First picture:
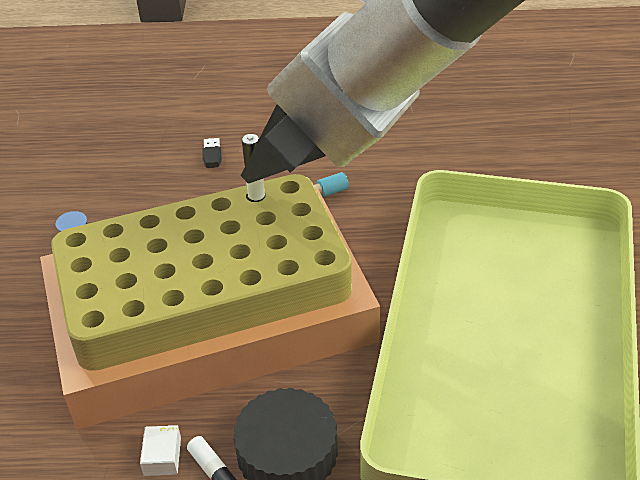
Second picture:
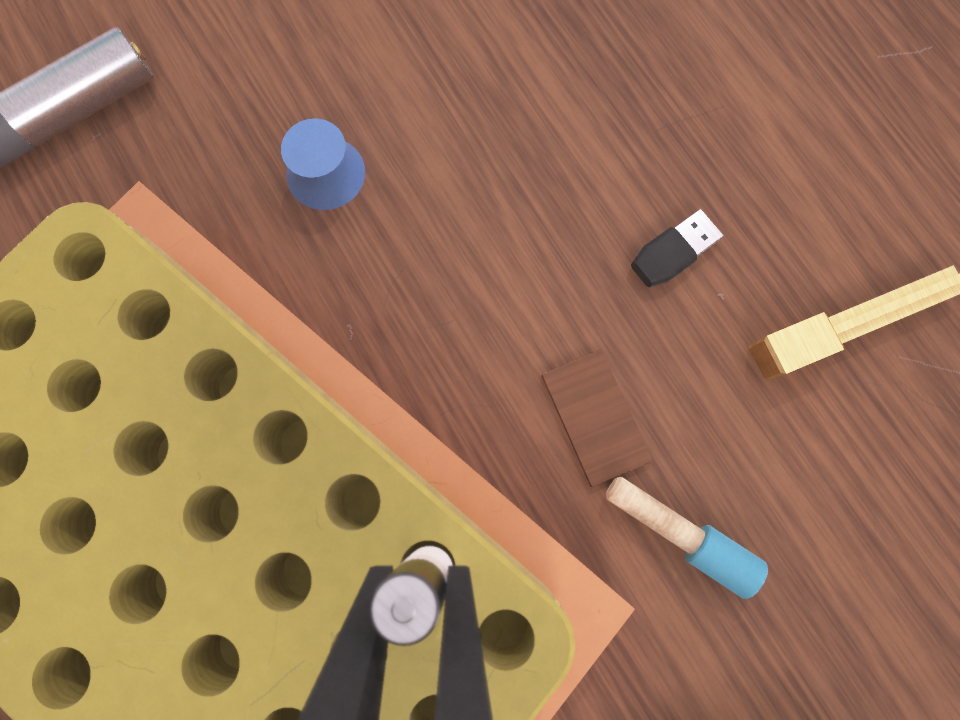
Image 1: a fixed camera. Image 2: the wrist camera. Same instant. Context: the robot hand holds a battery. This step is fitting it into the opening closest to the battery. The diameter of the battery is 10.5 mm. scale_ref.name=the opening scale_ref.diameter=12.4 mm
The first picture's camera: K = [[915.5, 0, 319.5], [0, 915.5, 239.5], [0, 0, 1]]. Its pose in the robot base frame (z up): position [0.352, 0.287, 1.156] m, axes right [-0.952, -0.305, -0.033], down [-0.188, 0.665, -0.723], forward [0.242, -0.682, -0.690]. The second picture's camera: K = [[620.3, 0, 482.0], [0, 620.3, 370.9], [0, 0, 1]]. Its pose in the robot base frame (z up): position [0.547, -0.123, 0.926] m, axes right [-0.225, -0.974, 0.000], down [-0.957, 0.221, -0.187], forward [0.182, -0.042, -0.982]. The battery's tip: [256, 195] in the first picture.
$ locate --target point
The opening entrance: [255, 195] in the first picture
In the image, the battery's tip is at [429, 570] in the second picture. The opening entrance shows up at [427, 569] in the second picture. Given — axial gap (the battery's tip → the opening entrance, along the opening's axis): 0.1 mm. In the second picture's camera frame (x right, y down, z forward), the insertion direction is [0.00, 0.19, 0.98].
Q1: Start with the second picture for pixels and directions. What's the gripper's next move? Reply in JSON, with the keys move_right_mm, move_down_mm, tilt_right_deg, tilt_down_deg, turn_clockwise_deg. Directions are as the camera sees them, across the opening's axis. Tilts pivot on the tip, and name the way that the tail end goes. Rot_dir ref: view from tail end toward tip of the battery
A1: {"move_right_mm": -0.3, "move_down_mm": -0.3, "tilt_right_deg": 0, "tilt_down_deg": 0, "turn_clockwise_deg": 0}

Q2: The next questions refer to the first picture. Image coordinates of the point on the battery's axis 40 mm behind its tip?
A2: [250, 144]

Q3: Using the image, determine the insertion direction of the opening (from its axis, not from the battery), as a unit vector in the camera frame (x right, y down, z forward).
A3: [0.03, 0.72, 0.69]

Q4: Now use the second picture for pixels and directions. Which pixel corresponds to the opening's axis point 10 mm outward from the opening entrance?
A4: [423, 575]

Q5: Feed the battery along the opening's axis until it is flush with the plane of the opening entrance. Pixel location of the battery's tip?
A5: [429, 570]

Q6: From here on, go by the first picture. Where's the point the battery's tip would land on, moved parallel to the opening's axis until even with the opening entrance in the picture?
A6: [256, 195]
